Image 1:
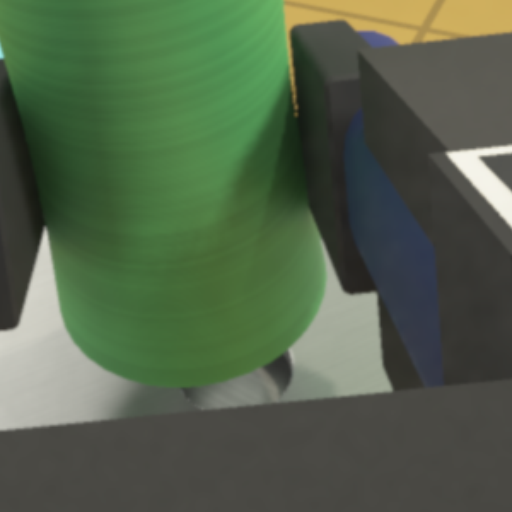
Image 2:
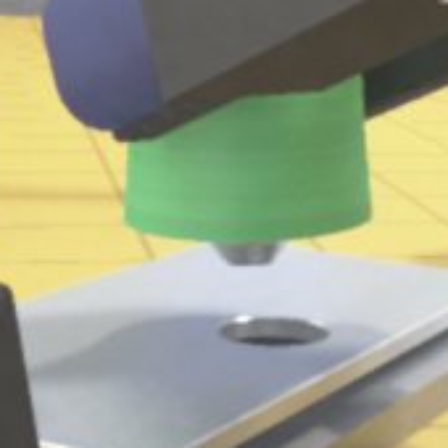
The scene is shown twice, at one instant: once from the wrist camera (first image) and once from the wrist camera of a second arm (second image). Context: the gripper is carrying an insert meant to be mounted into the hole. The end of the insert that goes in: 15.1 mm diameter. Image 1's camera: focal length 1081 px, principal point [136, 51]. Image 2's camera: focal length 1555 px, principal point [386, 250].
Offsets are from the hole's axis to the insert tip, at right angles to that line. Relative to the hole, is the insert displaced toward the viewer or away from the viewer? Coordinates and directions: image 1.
Away from the viewer

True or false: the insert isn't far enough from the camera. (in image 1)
False

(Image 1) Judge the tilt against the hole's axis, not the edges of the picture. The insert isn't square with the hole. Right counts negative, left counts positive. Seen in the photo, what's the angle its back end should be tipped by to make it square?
-2.7°

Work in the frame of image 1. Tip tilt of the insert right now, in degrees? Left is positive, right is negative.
-2.7°

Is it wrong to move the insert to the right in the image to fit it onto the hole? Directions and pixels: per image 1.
No

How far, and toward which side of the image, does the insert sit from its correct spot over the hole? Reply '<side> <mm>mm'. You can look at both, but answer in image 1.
left 4mm

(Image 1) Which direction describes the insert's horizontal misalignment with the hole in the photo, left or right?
Left
